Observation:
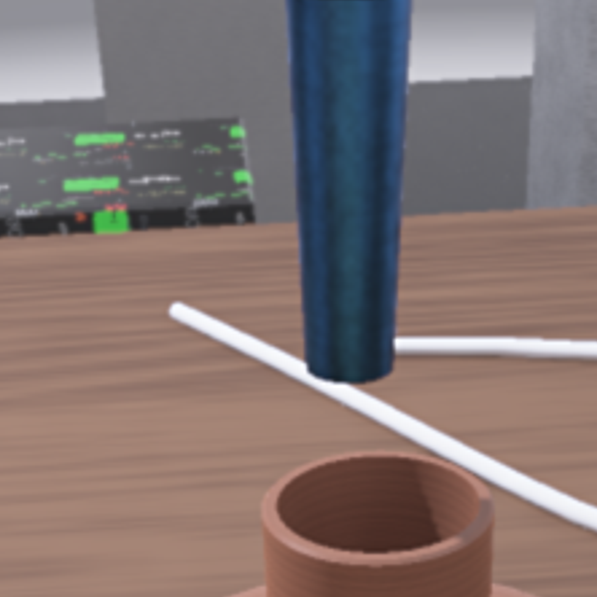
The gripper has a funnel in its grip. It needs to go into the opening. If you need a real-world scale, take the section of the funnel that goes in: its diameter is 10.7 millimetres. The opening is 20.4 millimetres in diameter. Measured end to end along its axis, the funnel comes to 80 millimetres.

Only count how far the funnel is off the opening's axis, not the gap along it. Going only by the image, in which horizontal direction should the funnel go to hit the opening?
Rightward
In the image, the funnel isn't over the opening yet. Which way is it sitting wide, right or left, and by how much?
Left, 3 mm
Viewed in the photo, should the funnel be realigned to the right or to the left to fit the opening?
Right
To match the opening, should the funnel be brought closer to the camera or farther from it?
Closer
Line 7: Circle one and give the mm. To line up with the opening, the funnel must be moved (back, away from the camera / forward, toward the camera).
Forward, toward the camera, 1 mm
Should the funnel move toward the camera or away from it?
toward
